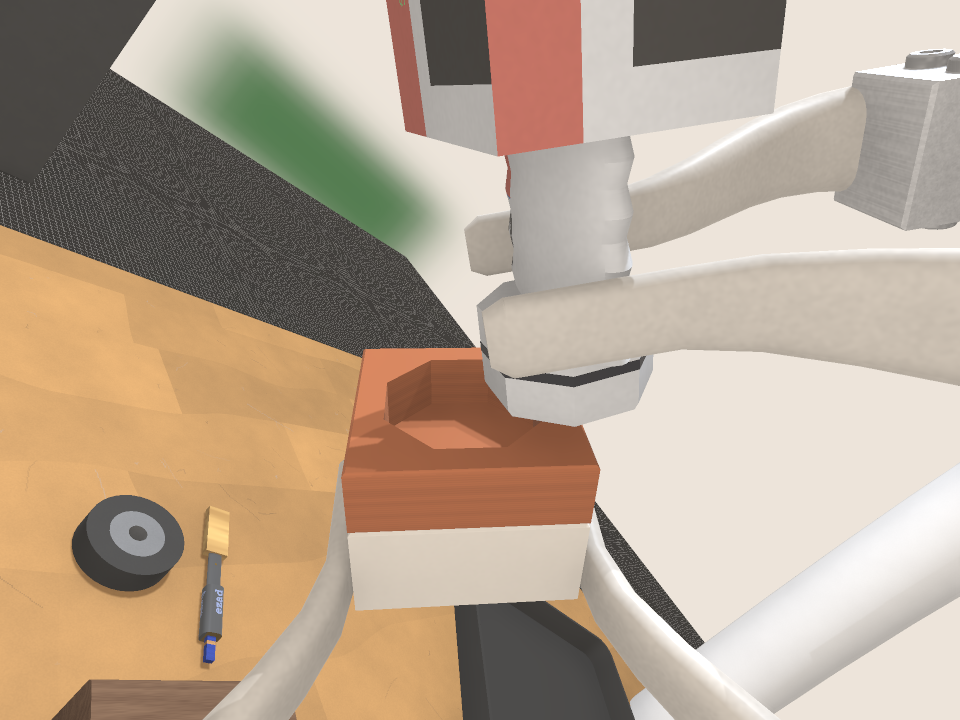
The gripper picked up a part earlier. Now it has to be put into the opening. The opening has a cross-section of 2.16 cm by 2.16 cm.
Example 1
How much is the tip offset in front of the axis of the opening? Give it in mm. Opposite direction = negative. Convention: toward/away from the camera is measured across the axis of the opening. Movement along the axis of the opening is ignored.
4.9
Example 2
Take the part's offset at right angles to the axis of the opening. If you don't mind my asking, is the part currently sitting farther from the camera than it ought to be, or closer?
closer
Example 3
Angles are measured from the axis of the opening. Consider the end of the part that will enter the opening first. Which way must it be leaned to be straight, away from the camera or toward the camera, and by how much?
Away from the camera, 2°
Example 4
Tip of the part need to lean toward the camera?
No
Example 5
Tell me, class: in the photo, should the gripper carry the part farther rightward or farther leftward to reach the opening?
It should carry it farther leftward.
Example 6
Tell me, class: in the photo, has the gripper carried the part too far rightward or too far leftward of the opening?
It has carried it too far rightward.
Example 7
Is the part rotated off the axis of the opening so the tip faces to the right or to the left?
Right
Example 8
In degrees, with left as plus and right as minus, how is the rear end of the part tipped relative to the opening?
+8°
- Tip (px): (567, 383)
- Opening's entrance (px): (465, 398)
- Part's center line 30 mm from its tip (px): (558, 121)
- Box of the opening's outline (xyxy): [384, 359, 546, 448]
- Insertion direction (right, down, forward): [-0.04, 0.87, 0.49]
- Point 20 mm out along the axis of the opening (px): (468, 259)
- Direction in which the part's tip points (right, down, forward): [0.10, 0.89, 0.45]
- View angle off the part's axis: 60°
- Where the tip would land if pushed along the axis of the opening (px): (562, 427)
